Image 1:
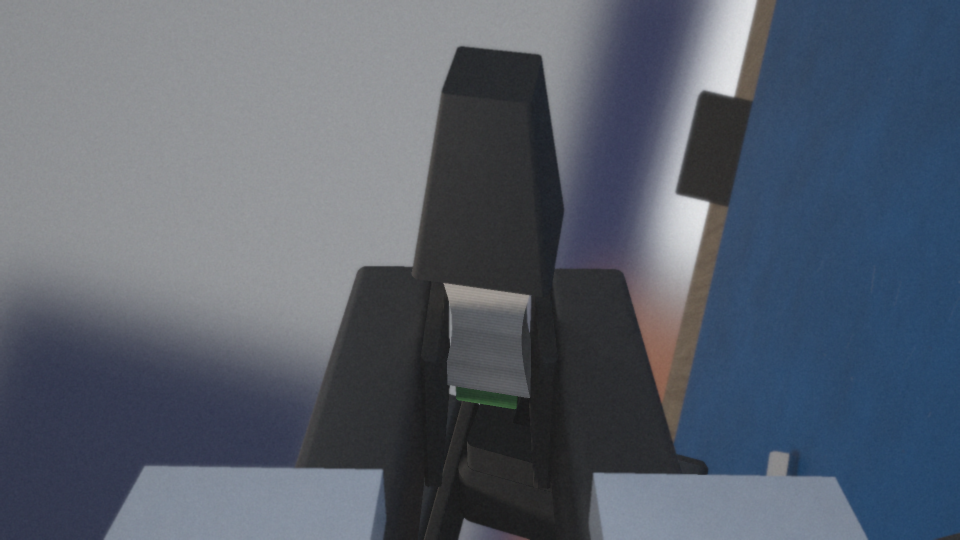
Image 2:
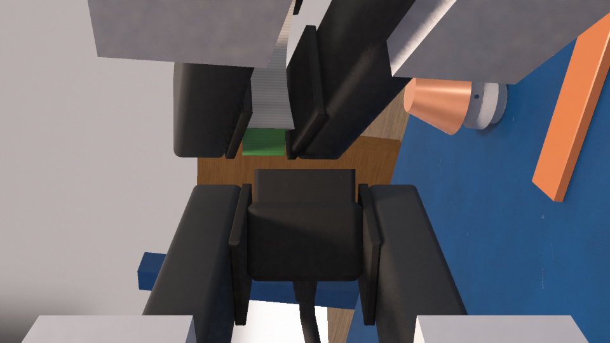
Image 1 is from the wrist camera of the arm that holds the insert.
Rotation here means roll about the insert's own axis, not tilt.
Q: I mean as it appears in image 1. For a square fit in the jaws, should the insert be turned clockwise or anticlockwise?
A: anticlockwise

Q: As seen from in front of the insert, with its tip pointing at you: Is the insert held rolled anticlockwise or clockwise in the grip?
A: anticlockwise

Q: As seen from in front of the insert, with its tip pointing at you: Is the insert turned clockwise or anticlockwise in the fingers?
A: anticlockwise
